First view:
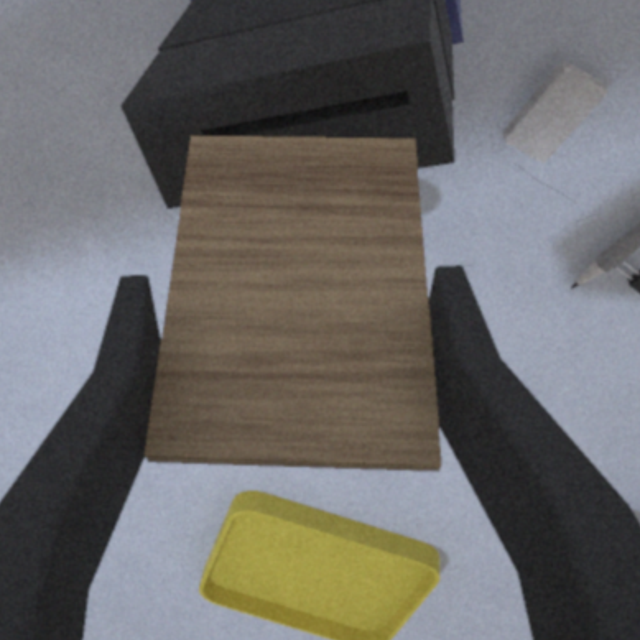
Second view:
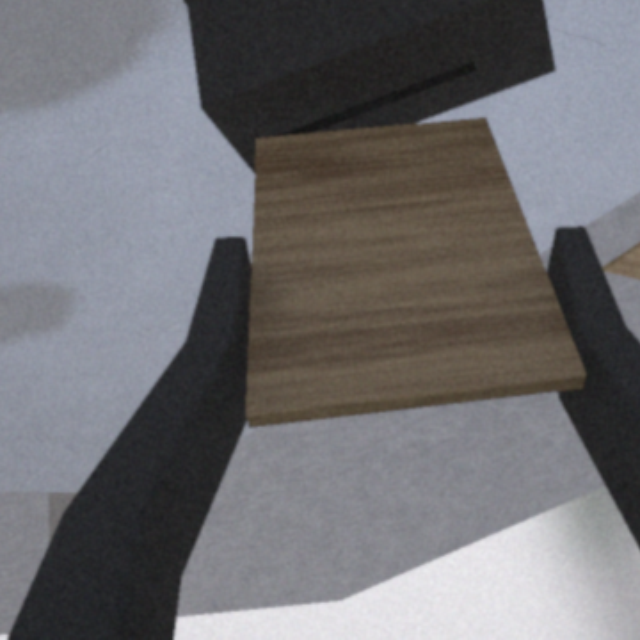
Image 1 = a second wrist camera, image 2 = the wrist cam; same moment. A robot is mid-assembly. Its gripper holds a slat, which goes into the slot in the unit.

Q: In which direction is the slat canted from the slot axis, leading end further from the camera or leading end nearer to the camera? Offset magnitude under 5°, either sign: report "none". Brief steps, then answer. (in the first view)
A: If it were straight, the slat would be seen about 32° from end-on
It's seen about 49° from end-on
Its tail end leans 49 - 32 = 17° further from the camera, so its leading end points nearer to the camera
Answer: nearer
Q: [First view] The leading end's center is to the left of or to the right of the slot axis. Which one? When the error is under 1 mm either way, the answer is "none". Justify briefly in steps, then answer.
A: Leading end at [302, 141], slot at [301, 117]
Gap along the axis ≈ 7.7 mm
Pushed straight in, it lands at [307, 122]
Its miss has a component of 7.0 px to the right
Scale that way ≈ 4.79 px/mm
Offset = 7.0 / 4.79 = 1.5 mm
Answer: right
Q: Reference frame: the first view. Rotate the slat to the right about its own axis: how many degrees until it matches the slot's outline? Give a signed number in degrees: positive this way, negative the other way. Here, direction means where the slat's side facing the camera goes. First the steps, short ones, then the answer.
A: Across its leading end, its midline runs from [192, 139] to [414, 142]
Matched to the slot, that would run from [200, 160] to [412, 120]
So it's rolled about 17° to the right
Answer: -17
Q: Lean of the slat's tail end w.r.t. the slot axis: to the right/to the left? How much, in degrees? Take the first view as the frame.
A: 11° right
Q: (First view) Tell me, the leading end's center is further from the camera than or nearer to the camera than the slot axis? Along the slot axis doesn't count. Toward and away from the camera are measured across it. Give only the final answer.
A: further
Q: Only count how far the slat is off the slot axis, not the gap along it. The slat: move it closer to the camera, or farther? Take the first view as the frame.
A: Closer
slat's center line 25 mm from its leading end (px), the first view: [299, 246]
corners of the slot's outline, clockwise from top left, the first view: [200, 130], [407, 90], [410, 104], [205, 142]
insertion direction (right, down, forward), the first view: [0.16, -0.57, 0.80]
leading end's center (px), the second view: [372, 133]
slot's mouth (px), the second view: [370, 105]
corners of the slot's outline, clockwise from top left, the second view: [264, 140], [474, 61], [477, 70], [270, 148]
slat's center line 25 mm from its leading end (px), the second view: [386, 213]
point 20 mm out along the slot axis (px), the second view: [393, 186]
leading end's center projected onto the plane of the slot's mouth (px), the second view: [364, 103]
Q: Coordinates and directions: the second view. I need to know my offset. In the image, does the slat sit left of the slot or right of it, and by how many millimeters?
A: Left of it, 1.1 mm
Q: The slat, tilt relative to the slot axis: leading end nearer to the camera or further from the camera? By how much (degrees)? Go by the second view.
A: 20° further
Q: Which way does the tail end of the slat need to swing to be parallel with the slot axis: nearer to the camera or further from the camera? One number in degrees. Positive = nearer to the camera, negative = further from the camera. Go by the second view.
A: -20
